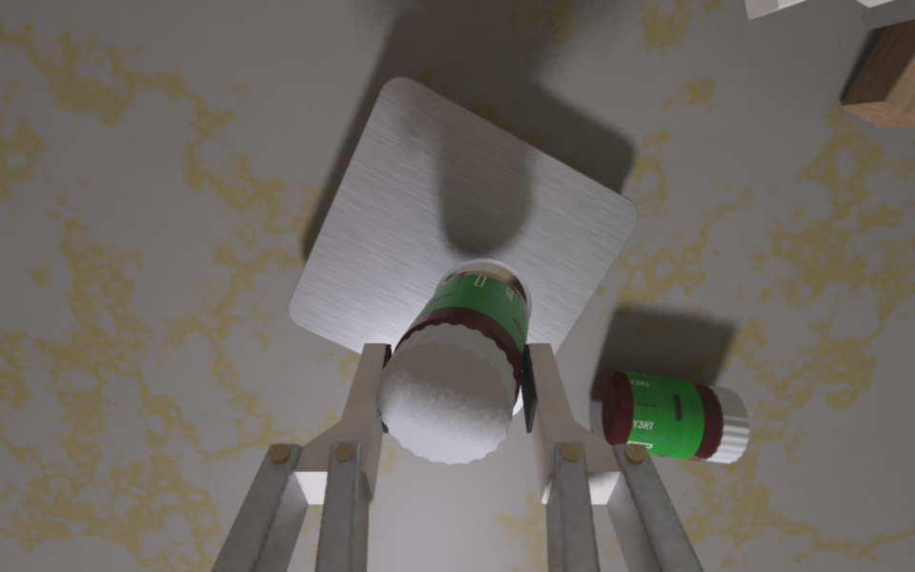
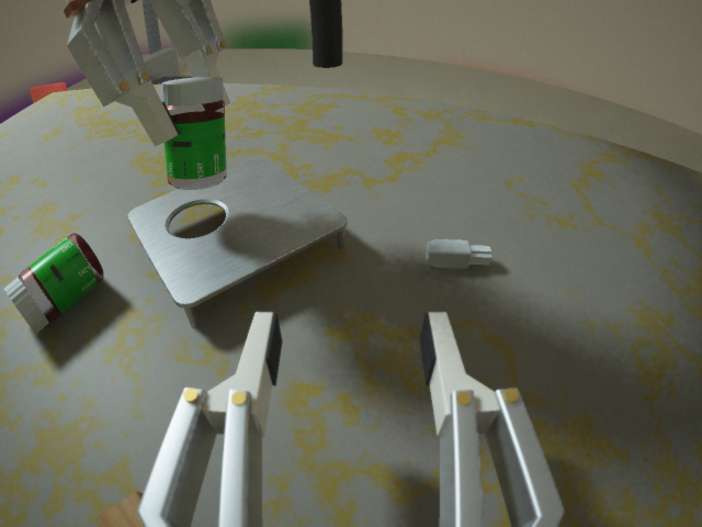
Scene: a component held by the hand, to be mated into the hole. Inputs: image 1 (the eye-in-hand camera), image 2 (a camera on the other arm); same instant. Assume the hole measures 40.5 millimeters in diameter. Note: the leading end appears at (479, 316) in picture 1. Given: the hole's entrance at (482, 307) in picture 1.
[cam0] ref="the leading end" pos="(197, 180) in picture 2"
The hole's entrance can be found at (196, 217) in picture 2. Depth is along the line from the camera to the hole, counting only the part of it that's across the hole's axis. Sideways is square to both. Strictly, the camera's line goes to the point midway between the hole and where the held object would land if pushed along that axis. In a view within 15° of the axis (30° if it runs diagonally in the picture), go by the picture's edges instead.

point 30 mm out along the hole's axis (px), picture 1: (486, 333)
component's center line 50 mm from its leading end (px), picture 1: (452, 382)
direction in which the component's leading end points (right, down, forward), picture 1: [0.20, -0.31, 0.93]
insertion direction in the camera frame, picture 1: [0.00, -0.29, 0.96]
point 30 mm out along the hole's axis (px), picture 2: (187, 179)
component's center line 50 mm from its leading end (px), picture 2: (192, 100)
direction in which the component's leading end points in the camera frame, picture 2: [-0.08, 0.85, 0.52]
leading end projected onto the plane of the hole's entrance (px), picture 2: (206, 217)
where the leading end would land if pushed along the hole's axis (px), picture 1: (476, 293)

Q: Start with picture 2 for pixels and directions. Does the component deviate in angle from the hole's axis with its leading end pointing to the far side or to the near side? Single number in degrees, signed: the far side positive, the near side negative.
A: -9

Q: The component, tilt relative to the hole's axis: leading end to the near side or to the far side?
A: near side

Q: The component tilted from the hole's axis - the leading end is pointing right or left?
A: left

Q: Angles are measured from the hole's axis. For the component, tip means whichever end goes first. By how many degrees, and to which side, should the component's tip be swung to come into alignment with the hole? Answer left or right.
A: 7 degrees, right

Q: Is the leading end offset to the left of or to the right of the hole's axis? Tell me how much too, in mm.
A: right, 6 mm

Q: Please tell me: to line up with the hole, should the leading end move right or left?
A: left

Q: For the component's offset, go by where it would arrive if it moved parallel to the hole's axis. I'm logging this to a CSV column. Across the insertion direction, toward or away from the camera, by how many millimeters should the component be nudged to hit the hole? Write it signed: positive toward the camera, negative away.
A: -3

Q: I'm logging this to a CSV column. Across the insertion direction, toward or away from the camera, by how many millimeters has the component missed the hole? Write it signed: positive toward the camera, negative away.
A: 3

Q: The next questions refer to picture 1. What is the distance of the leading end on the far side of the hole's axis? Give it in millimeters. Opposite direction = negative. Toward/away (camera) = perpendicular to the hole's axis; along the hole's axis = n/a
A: -7

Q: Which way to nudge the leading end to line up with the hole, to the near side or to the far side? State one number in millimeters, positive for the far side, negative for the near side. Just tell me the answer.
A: 7

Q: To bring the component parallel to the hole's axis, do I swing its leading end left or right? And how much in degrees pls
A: left, 12°

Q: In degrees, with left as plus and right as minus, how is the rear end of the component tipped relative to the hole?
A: +12°
